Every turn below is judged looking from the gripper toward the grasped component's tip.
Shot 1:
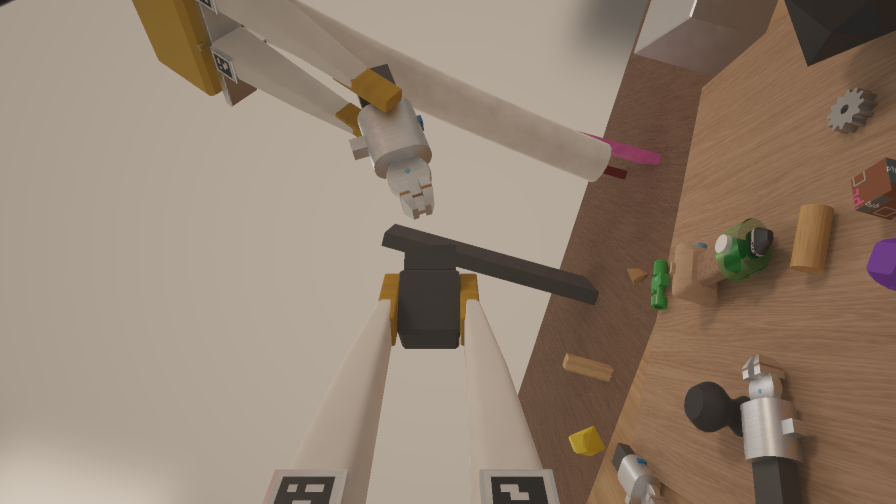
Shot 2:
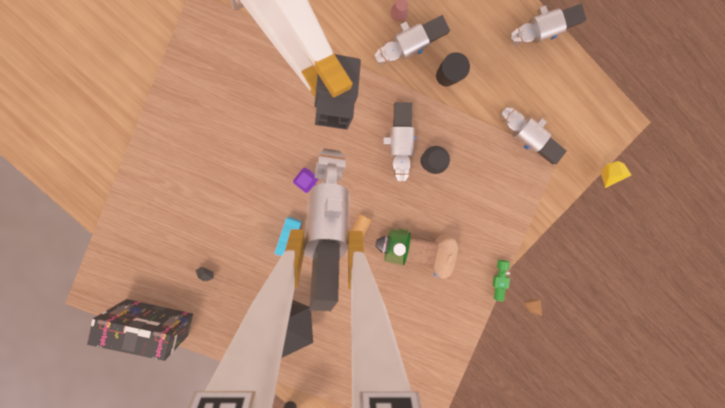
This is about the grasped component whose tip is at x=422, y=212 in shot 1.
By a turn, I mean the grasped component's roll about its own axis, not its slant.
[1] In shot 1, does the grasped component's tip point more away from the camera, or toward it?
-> Toward
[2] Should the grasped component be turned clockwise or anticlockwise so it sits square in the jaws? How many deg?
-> 10.9 degrees anticlockwise
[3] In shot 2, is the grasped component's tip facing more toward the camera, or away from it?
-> Away
